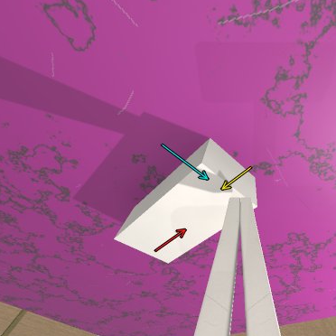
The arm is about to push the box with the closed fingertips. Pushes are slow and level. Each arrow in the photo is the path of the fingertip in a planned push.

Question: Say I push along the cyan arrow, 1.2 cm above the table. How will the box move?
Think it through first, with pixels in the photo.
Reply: The push goes from (162, 144) to (207, 178).
In the photo, it goes mostly right.
The center of mass is at (187, 207). Projected to the push's height, it's at (188, 202).
The push's line passes above the center of mass.
Pushing right, above the center of mass, turns it clockwise.
Answer: It slides, and turns clockwise by about 20° (seen from above).
